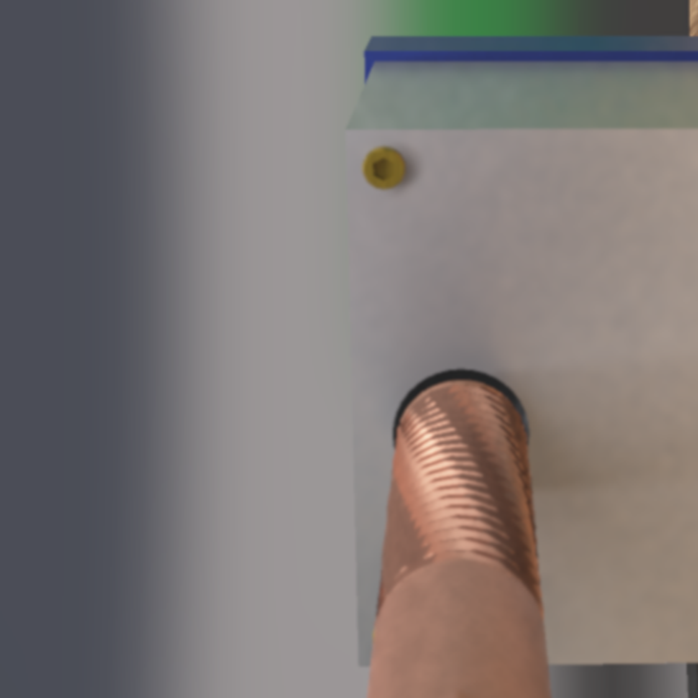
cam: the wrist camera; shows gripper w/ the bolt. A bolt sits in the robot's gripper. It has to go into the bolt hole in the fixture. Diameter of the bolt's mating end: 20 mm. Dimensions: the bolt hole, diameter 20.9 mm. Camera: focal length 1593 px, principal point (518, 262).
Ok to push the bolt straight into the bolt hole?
Yes. It's lined up and straight, so push it straight in.

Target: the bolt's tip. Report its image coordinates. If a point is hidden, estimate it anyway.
(461, 438)

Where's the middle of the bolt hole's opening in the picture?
(461, 434)

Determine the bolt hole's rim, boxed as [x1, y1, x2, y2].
[392, 369, 528, 497]

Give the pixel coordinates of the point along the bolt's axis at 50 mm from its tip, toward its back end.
(460, 586)

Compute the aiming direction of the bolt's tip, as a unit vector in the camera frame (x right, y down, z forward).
[-0.03, -0.25, 0.97]

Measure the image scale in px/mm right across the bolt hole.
6.6

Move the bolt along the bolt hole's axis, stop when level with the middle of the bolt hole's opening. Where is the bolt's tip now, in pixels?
(461, 436)

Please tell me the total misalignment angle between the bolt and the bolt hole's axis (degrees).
0°
